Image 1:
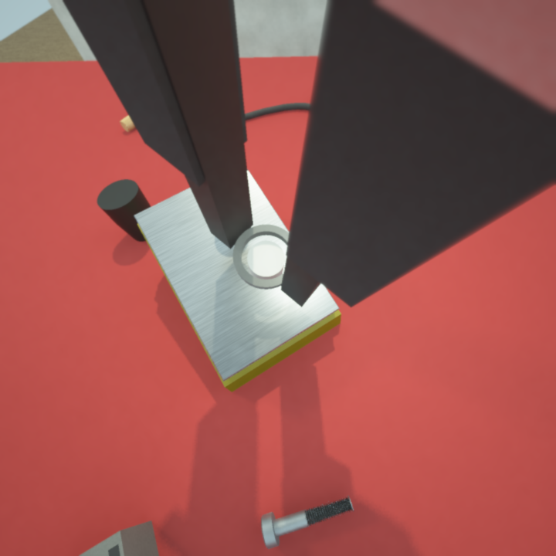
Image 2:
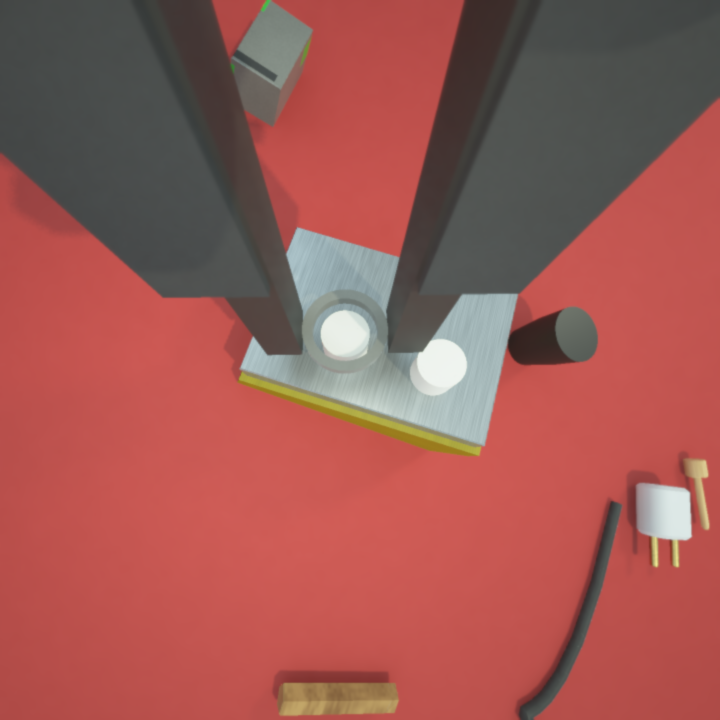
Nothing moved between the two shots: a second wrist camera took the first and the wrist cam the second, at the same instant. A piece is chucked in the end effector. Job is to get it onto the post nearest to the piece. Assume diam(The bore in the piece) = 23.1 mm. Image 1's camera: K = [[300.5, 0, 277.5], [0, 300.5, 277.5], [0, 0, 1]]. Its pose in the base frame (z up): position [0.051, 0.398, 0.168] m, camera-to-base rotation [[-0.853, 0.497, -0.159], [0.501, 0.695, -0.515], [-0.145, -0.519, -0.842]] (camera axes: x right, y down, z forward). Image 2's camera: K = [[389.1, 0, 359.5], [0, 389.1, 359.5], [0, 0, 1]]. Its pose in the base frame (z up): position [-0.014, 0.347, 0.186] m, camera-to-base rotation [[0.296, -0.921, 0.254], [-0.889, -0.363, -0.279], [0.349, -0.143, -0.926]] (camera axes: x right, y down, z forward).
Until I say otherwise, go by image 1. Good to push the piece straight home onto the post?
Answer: Yes. It's lined up and straight, so slide it straight on.
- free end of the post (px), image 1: x=266, y=258
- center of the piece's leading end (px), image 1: x=266, y=258
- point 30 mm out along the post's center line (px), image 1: x=265, y=232
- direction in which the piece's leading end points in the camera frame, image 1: [-0.03, 0.26, 0.97]
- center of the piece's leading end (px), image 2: x=345, y=333
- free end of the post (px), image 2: x=345, y=333
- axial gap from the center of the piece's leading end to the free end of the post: 0.2 mm
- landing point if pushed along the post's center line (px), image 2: x=345, y=333
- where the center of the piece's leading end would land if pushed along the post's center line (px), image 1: x=266, y=258
